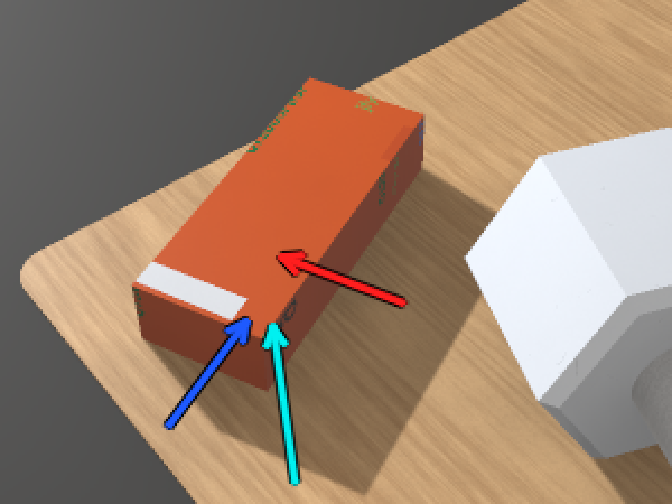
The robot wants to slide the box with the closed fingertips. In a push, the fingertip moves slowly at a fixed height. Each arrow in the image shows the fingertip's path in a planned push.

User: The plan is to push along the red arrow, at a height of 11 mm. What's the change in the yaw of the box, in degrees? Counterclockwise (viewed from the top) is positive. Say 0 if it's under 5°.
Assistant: -23
